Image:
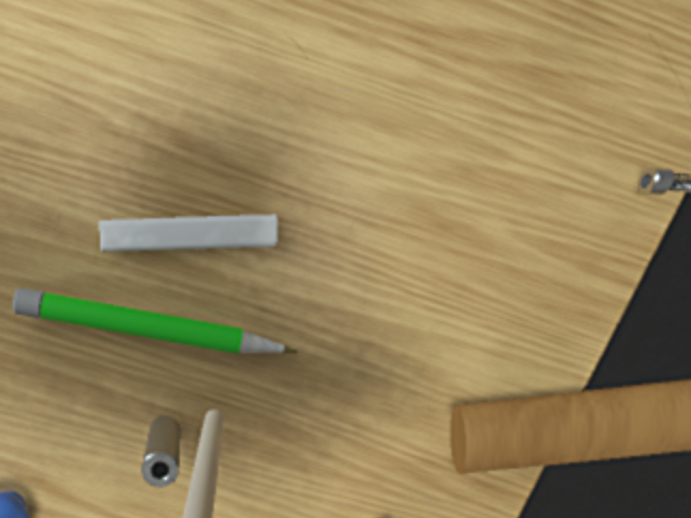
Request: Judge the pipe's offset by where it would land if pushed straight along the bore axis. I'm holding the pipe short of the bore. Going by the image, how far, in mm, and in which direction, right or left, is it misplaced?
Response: 17.8 mm, right
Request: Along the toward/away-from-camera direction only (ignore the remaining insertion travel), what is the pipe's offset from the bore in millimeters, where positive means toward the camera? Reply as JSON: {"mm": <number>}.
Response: {"mm": 20.7}
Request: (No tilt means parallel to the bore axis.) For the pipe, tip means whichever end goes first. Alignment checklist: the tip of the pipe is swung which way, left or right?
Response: right
